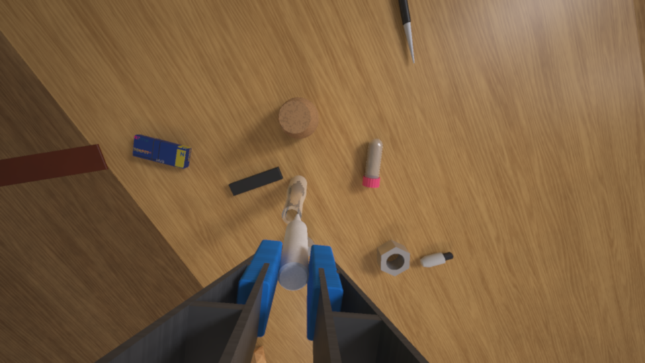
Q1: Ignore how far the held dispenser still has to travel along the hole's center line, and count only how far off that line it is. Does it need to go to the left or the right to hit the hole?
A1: left
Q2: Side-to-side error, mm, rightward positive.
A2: 4.8 mm
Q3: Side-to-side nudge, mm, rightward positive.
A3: -4.8 mm
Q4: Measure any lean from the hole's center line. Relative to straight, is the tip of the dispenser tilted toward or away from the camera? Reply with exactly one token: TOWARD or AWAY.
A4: AWAY
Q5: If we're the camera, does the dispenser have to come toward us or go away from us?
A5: away from us
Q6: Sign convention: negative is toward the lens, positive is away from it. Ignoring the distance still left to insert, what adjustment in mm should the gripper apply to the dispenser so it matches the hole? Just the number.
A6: 2.0
